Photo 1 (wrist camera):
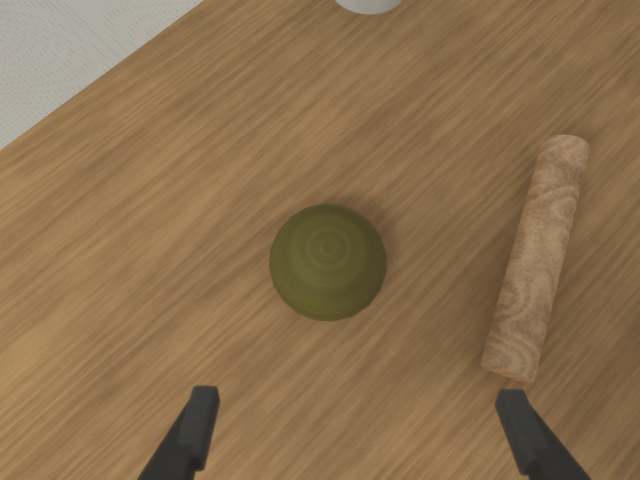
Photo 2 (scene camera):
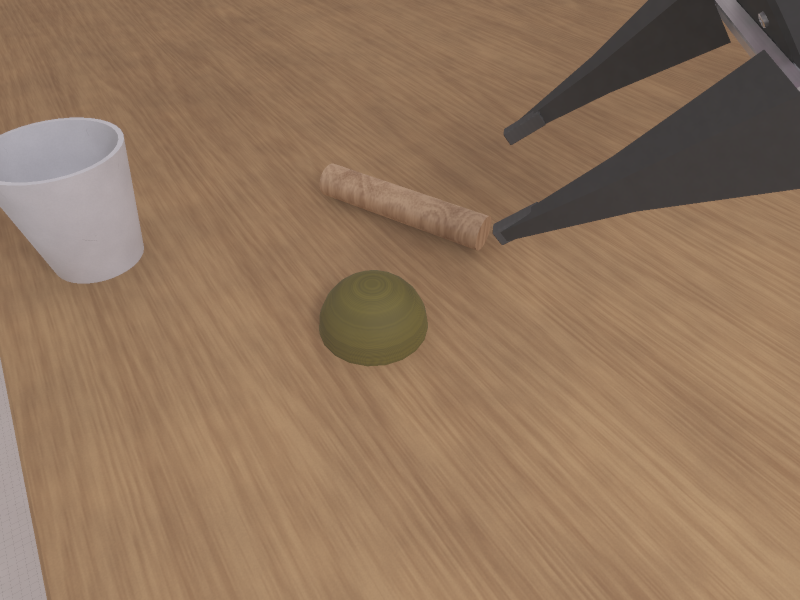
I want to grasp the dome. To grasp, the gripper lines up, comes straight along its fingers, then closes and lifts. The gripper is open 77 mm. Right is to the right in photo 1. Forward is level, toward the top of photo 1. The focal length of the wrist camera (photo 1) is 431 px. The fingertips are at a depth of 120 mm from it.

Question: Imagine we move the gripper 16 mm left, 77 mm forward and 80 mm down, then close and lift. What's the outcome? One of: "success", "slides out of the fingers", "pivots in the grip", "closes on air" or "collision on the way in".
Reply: slides out of the fingers

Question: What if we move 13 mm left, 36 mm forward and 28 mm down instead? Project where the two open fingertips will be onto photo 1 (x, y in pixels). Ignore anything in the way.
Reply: [206, 282] and [418, 284]

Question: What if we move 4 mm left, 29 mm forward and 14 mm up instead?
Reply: [198, 281] and [487, 284]

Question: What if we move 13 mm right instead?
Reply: [265, 393] and [542, 396]

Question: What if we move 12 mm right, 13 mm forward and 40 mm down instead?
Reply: [276, 348] and [481, 351]

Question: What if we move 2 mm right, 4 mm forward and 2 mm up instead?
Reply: [224, 379] and [503, 382]

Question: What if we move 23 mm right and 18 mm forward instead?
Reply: [302, 326] and [568, 329]
